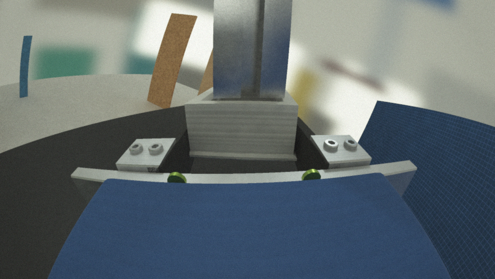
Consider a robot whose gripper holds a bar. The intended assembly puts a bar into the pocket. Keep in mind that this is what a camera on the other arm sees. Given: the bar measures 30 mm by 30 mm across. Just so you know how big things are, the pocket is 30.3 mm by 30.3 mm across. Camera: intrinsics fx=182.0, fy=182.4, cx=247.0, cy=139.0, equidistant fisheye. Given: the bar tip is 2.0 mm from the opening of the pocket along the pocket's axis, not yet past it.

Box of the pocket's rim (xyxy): [205, 88, 278, 100]
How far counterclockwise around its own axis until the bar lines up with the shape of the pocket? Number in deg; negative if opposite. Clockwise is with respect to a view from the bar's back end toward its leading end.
-13
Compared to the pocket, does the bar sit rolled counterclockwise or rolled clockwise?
Counterclockwise
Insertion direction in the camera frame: [0.00, 0.91, 0.42]
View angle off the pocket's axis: 80°
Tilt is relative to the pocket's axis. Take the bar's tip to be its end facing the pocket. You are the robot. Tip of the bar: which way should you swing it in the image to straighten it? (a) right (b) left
a
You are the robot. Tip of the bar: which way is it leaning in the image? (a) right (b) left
b
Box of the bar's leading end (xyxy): [213, 83, 284, 98]
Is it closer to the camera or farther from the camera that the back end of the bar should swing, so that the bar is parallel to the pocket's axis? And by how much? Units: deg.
Farther, 5°
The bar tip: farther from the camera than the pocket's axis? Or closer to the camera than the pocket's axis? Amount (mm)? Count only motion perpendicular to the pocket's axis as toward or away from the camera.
Can't tell exactly from this view: somewhere between 5.0 mm closer and 7.0 mm farther. I'd look again from closer, or from another side.
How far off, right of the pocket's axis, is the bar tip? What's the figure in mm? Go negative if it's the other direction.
0.1
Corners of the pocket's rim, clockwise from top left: [205, 99], [220, 88], [273, 89], [278, 100]
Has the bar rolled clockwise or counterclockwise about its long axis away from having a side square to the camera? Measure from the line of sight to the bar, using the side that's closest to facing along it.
Counterclockwise
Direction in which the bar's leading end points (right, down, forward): [-0.04, 0.87, 0.49]
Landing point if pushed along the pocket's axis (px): [244, 93]
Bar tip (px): [244, 89]
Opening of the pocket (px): [244, 93]
